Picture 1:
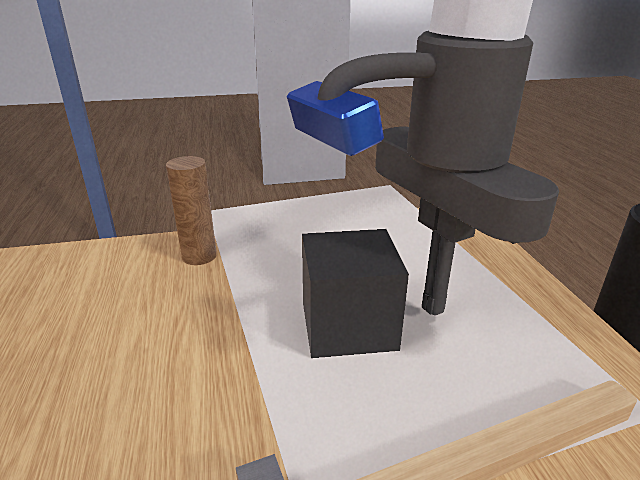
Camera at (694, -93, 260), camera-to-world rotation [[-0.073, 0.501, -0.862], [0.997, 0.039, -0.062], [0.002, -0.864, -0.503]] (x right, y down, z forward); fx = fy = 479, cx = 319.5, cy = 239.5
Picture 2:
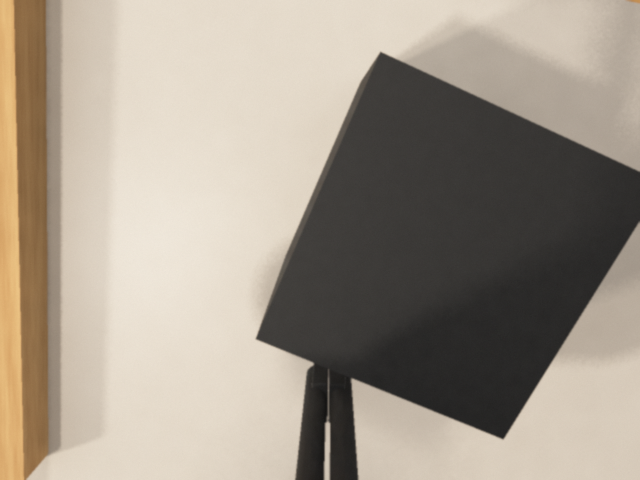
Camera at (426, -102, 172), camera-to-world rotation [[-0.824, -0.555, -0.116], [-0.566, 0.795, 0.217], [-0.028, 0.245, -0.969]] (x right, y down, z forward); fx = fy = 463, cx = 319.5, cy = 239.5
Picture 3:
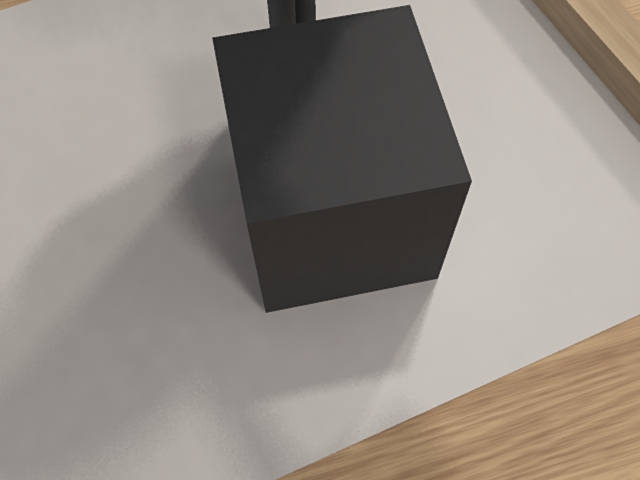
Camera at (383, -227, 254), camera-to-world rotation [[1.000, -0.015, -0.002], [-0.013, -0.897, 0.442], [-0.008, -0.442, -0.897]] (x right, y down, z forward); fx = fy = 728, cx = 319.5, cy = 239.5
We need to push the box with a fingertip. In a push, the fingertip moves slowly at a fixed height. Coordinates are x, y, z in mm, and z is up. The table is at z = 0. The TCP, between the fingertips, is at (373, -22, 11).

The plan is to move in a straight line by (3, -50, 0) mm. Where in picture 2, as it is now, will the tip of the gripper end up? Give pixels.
(400, 275)

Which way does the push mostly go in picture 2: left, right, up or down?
up

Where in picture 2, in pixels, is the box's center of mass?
(419, 229)

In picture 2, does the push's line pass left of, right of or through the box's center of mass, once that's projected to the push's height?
Right of it

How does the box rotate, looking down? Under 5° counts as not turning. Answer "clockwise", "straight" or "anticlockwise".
anticlockwise

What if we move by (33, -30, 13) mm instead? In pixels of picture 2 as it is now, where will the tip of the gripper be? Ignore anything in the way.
(298, 285)

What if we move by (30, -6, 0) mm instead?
(271, 327)
